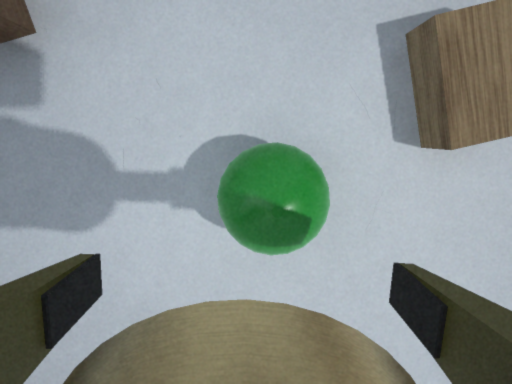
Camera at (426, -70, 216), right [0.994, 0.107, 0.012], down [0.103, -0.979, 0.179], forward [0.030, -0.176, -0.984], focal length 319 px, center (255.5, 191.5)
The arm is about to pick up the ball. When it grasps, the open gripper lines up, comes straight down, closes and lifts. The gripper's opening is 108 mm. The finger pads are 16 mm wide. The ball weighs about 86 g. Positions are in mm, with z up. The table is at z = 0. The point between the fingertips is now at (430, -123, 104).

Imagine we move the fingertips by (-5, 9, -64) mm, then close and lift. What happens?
It's held firmly, and lifts cleanly.
